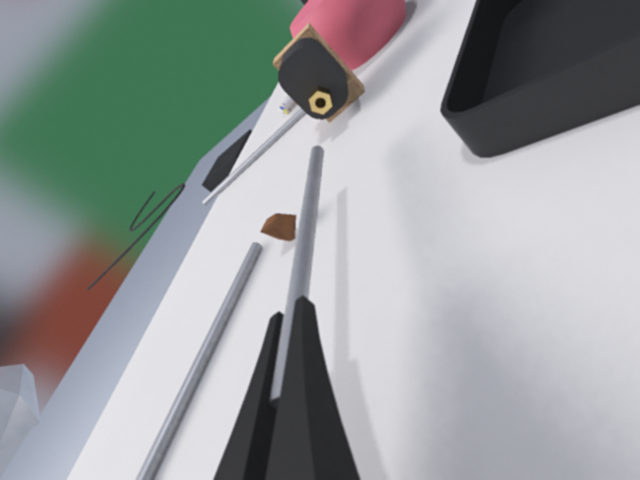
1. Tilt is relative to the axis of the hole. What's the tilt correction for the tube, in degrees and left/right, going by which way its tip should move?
2° left
